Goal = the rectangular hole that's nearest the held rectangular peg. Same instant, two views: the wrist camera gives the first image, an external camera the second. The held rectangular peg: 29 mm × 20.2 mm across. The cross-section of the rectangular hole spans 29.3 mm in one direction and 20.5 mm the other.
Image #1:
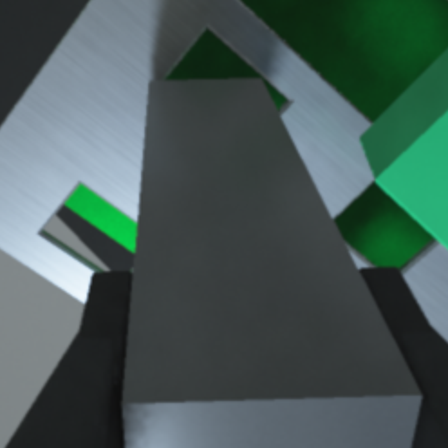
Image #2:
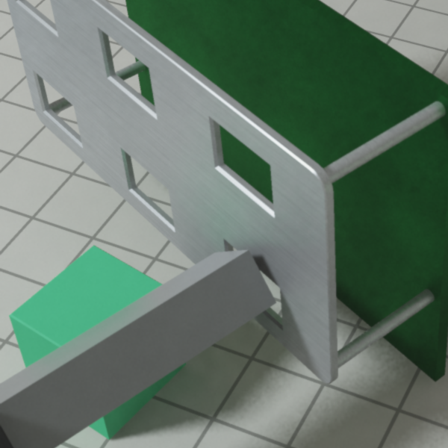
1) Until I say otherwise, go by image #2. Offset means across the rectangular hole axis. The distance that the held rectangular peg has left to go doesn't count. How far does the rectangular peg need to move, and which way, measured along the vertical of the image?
3.7 mm toward the bottom
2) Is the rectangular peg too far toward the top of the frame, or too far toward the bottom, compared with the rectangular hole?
Too far toward the top
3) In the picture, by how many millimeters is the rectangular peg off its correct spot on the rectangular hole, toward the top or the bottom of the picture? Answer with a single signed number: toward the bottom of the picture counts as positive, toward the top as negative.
-3.7 mm
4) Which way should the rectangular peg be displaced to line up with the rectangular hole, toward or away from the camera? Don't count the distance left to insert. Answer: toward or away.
away
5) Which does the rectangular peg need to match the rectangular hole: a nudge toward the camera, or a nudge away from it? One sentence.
It needs a nudge away from the camera.
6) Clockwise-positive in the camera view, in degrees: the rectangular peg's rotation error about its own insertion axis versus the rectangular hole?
-41°
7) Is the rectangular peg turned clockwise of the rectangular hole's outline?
No.
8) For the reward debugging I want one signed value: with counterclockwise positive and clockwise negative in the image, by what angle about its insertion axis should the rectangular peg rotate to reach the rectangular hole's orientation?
-41°
